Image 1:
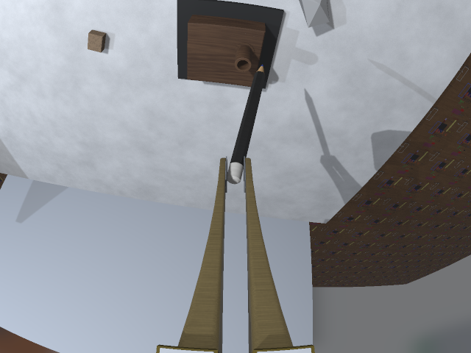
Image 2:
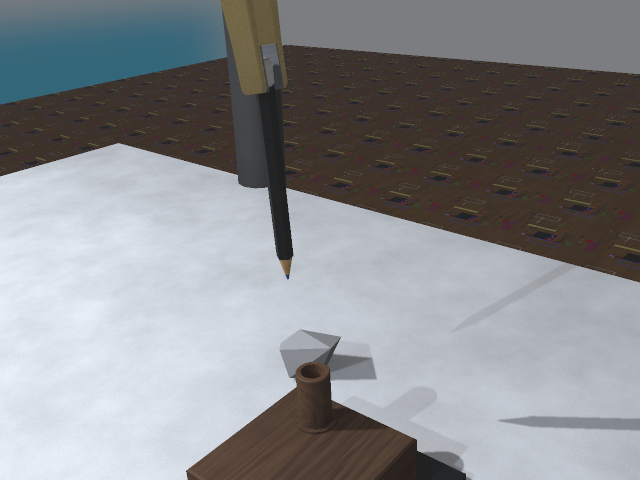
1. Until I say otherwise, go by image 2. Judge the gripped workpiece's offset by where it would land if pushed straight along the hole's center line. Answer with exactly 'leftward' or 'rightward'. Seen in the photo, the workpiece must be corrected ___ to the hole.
rightward
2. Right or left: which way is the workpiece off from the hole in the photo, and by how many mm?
Left, 7.7 mm
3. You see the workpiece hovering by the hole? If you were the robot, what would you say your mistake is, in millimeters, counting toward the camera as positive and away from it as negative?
-24.8 mm
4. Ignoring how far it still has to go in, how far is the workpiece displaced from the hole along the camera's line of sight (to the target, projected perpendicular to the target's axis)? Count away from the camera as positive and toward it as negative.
+24.8 mm
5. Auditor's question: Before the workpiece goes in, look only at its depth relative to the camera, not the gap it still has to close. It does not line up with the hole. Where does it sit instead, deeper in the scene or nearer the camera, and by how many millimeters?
Deeper in the scene, 24.8 mm
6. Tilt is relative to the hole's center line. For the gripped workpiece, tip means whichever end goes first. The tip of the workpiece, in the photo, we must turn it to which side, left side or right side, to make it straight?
left
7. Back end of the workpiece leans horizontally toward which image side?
Left
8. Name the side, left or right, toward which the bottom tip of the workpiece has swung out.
right
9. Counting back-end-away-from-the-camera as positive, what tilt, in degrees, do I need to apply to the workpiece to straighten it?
9 degrees
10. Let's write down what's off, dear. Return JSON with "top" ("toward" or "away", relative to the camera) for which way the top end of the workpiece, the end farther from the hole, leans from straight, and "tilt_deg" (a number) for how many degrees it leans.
{"top": "toward", "tilt_deg": 9}
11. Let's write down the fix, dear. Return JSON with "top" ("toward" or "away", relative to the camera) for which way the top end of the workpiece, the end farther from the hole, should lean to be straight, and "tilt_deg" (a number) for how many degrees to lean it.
{"top": "away", "tilt_deg": 9}
